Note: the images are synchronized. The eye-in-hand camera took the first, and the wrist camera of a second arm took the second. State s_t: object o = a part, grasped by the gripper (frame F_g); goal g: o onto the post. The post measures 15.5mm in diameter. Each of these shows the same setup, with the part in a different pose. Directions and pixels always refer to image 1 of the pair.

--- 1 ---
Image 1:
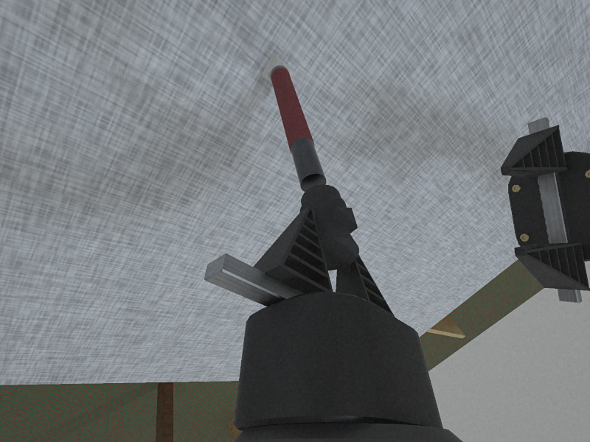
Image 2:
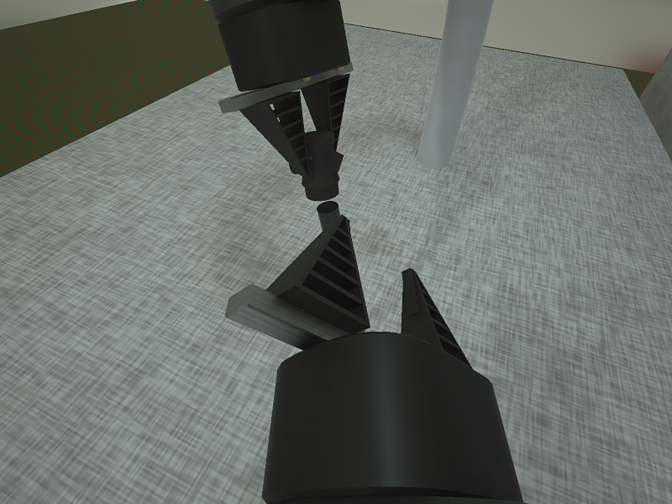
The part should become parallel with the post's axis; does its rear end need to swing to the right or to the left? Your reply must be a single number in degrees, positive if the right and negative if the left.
4
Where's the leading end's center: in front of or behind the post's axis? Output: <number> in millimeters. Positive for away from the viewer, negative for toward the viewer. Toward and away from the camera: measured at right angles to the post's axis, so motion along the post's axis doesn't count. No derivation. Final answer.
1.8

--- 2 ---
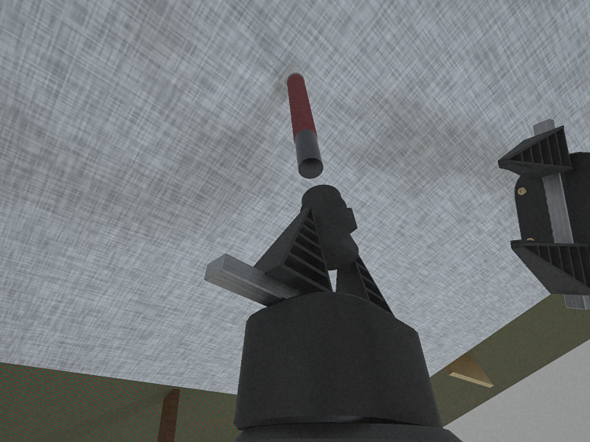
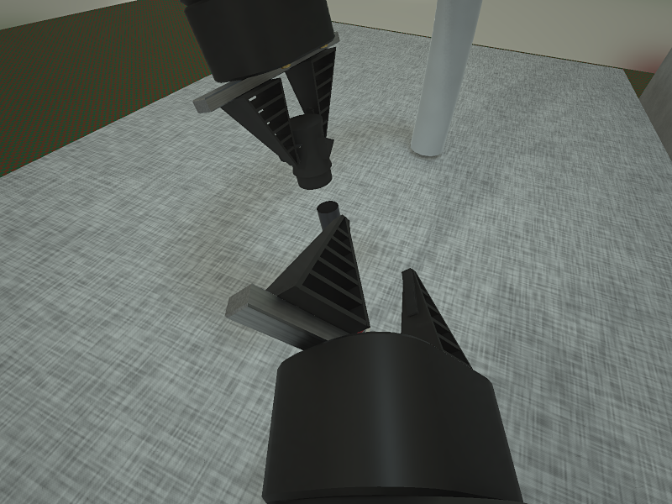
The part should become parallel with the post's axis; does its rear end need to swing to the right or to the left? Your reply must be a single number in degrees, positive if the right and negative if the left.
0
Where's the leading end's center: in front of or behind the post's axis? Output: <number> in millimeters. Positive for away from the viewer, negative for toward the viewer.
4.8

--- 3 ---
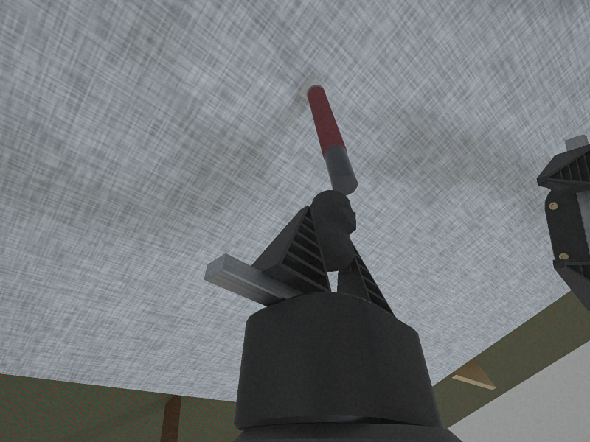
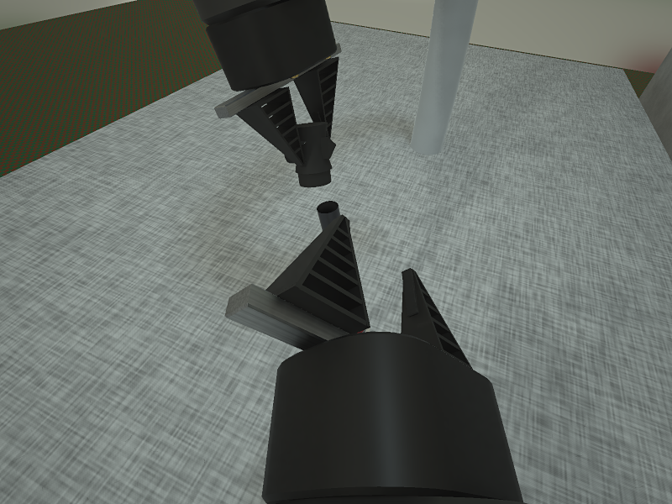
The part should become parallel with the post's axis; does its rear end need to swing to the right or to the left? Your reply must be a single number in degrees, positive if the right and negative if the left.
10

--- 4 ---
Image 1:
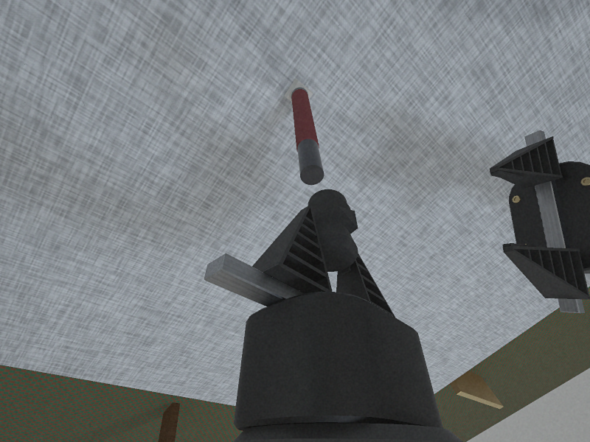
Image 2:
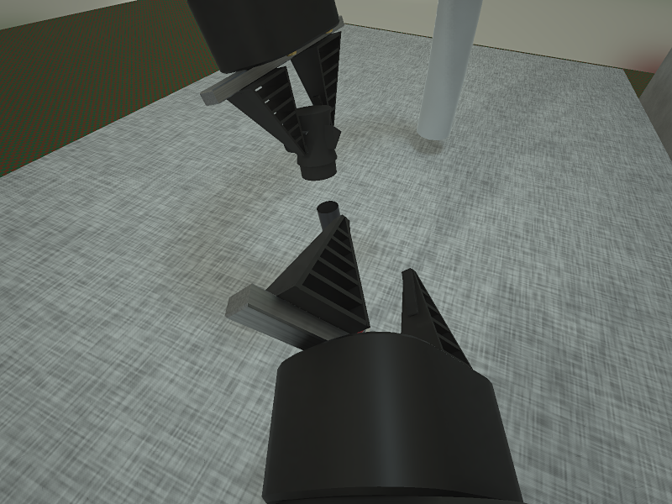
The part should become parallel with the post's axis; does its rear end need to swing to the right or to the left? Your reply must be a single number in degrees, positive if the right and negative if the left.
5
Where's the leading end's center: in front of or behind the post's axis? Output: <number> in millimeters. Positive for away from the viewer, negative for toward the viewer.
2.3
